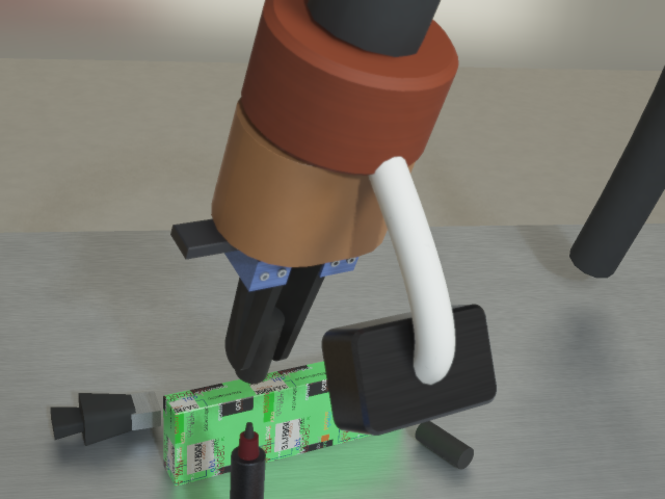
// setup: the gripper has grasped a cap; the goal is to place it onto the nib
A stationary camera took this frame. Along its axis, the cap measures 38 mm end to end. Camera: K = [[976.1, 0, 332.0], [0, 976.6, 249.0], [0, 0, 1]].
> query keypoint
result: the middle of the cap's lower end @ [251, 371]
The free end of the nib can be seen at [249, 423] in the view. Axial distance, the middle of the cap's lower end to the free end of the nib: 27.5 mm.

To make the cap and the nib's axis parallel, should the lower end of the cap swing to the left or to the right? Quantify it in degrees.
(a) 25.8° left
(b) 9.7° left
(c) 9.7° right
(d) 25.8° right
c
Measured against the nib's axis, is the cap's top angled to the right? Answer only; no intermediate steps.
yes
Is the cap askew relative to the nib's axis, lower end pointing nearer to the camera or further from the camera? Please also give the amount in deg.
18.6° further
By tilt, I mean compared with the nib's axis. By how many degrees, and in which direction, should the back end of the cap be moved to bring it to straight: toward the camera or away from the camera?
18.6°, away from the camera
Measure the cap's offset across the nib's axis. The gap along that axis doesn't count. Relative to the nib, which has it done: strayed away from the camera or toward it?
away
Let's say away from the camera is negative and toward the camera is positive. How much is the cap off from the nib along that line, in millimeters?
-2.7 mm
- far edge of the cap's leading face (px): [252, 358]
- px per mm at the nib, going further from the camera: 1.2
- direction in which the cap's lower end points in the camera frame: [-0.25, 0.70, 0.66]
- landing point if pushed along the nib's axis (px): [249, 420]
